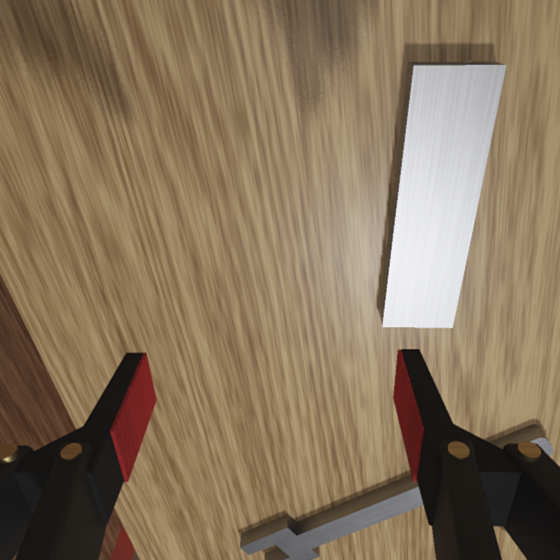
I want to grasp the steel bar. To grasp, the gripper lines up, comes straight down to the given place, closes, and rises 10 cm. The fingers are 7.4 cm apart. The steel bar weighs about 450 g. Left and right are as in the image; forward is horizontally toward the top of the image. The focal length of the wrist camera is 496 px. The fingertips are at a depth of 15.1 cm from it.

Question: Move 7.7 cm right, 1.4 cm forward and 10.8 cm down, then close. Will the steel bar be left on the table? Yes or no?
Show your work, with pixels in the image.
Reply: Open fingertips: [365, 206] and [523, 202]
Their height above the table: 0.6 cm
Way in: clear.
The fingers overlap it by 0.7 cm from their tips.
Width at the pads: 3.6 cm
Once gripped, the pads press on it head-on.
Weight: about 450 g
Center of mass: [432, 209], 0.2 cm horizontally from the middle of where it's gripped
The pads can hold that.
Answer: No
